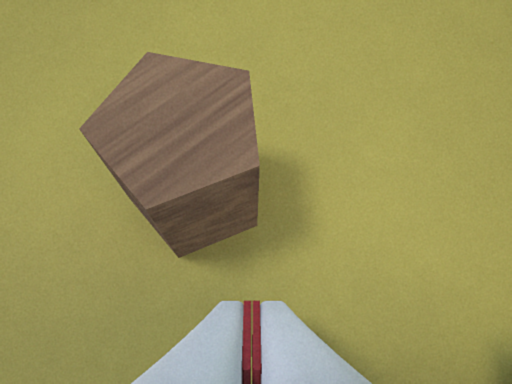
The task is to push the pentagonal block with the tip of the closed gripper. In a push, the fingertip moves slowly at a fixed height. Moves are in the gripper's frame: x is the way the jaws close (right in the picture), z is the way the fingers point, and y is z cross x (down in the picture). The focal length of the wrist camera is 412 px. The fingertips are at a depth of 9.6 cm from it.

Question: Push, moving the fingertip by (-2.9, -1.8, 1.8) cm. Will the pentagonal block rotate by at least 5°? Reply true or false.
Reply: true
